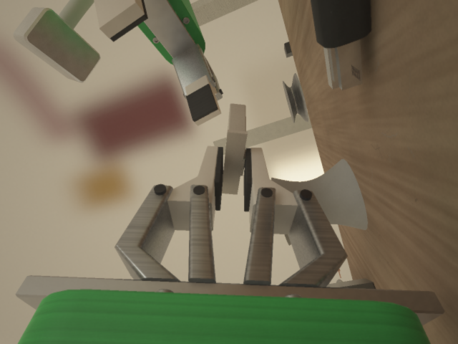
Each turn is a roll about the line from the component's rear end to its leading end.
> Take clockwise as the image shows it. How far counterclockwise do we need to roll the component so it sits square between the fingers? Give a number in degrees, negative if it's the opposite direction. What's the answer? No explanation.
4.3
